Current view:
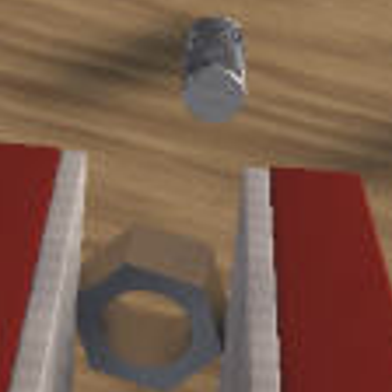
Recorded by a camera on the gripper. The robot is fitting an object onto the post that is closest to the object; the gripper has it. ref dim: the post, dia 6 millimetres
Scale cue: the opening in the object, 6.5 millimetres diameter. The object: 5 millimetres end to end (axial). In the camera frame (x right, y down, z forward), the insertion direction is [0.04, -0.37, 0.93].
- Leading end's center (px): (156, 283)
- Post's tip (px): (214, 96)
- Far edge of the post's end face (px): (212, 123)
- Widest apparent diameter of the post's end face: 63 px
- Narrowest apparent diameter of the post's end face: 55 px
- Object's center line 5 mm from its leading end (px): (146, 328)
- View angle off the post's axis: 29°
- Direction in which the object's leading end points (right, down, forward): [0.13, -0.37, 0.92]
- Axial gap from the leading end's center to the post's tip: 26.7 mm
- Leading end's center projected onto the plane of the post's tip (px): (171, 99)
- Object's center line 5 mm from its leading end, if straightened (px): (153, 328)

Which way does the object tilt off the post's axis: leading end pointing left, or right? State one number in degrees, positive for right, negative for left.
6

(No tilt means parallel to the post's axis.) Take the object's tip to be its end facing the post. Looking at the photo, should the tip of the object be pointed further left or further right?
It should be pointed further left.

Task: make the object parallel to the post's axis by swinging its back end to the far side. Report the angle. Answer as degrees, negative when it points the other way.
0

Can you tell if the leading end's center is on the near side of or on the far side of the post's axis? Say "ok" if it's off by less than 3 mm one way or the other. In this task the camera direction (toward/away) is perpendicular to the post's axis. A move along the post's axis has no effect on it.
ok

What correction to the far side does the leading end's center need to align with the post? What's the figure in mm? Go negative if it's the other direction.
-0.6

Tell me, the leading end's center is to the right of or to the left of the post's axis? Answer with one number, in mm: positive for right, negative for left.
-3.9

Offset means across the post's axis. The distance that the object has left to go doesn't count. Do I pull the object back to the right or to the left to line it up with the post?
right
